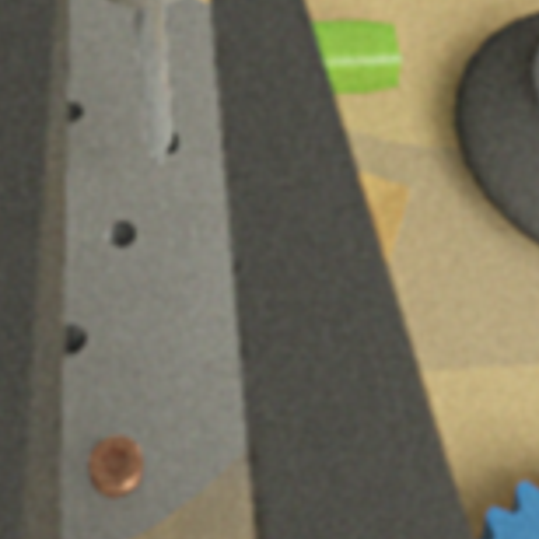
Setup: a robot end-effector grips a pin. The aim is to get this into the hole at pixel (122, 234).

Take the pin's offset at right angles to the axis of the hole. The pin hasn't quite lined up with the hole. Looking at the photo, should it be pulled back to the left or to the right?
It should be pulled back to the left.
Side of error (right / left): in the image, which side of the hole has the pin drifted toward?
Right
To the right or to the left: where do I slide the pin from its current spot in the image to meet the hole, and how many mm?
To the left, 6.0 mm
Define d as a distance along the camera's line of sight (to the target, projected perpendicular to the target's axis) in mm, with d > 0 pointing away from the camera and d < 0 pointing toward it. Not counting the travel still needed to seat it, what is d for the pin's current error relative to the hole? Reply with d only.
4.2
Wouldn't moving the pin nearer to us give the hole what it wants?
Yes
